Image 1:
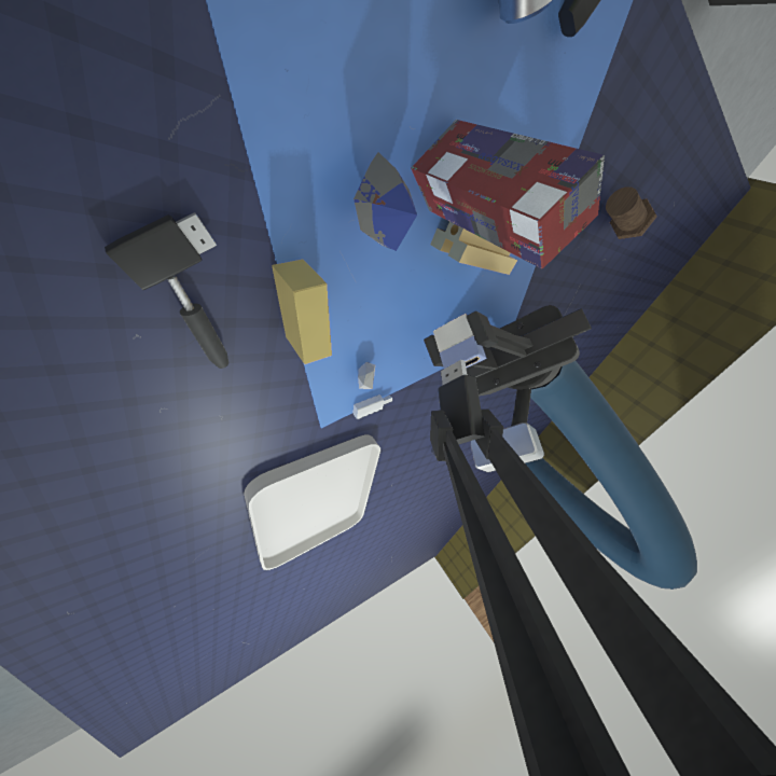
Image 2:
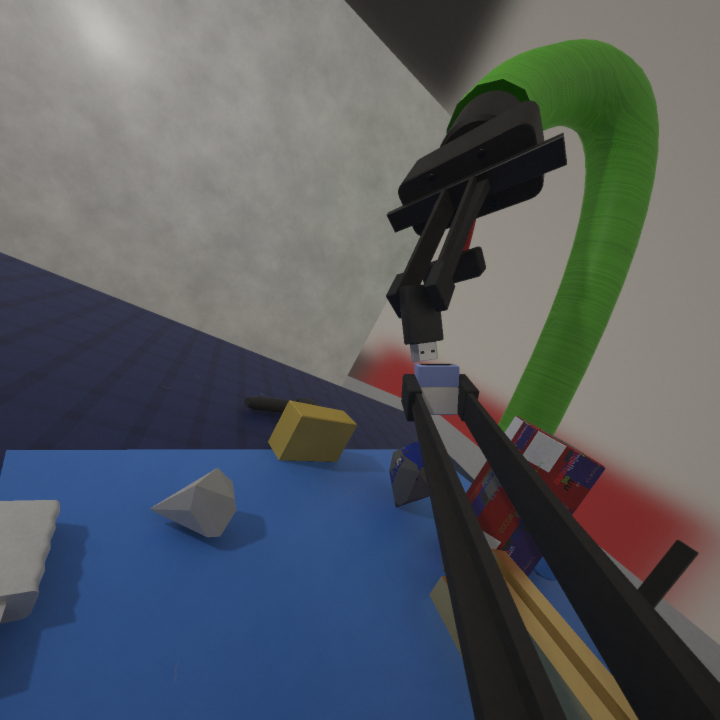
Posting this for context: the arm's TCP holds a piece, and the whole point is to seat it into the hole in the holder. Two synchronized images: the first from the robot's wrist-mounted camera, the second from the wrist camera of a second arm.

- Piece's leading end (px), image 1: x=453, y=366
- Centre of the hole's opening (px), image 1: x=465, y=364
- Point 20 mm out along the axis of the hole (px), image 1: x=477, y=400
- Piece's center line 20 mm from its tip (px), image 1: x=458, y=404
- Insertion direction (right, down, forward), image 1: [-0.19, -0.91, 0.37]
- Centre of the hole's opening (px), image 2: x=436, y=364
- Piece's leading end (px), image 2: x=426, y=360
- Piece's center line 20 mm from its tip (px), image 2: x=421, y=320
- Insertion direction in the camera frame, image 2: [0.00, 0.99, 0.15]
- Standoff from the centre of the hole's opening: 1.2 mm
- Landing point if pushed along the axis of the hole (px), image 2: x=425, y=362
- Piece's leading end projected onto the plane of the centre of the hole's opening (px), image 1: x=453, y=363
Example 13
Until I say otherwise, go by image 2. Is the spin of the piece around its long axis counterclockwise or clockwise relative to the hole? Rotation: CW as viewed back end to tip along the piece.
Counterclockwise
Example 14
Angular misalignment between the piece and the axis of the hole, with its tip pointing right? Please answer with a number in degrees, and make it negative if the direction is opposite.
8
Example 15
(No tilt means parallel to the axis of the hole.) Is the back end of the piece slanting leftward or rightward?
It slants leftward.
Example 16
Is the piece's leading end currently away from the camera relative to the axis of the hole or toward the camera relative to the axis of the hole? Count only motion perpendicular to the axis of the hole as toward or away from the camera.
Away
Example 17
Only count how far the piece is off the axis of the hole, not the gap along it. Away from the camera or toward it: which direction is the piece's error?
Away from the camera.
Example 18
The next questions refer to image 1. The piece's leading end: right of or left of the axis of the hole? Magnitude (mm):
5.5 mm left
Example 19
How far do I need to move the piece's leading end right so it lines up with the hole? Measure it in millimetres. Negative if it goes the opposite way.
5.5
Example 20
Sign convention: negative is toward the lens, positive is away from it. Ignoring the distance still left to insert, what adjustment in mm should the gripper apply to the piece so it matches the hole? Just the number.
5.3
